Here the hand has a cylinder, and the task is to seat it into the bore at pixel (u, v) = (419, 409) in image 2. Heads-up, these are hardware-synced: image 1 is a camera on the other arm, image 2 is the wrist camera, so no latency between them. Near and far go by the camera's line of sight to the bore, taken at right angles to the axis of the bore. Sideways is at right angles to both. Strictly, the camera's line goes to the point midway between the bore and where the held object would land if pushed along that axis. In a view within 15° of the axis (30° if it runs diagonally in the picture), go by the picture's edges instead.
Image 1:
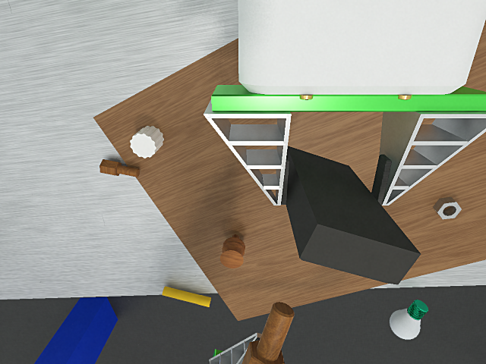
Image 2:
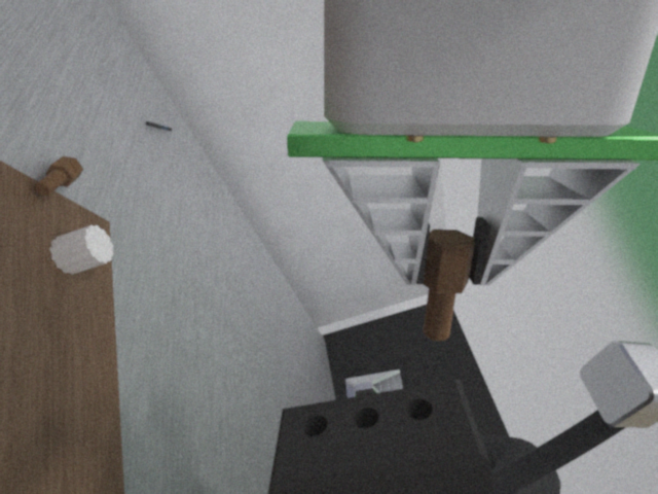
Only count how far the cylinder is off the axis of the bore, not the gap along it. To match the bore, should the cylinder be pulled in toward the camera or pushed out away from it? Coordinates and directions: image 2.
Pulled in
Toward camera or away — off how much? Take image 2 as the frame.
6.8 mm away from the camera.
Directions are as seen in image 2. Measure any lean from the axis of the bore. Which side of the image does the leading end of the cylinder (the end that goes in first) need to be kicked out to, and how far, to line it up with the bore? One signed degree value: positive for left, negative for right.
-14.7°
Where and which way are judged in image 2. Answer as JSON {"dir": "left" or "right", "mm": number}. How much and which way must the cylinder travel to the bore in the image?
{"dir": "left", "mm": 11.2}
